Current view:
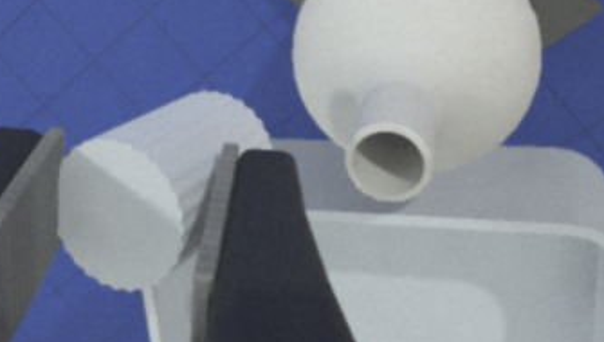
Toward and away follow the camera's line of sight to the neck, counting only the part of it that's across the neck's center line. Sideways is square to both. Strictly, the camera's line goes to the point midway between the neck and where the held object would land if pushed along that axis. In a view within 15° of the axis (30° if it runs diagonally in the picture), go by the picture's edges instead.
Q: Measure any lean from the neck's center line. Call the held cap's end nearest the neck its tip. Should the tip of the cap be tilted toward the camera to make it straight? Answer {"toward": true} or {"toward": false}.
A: {"toward": true}

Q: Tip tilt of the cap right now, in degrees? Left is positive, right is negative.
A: -12.1°

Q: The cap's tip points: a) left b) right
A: b

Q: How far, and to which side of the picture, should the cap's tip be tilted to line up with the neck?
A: 12.1° to the left

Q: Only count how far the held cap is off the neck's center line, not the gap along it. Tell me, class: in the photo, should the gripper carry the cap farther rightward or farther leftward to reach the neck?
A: It should carry it farther rightward.

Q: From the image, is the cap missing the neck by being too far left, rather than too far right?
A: Yes

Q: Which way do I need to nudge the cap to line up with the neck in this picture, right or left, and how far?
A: Right, 21 mm
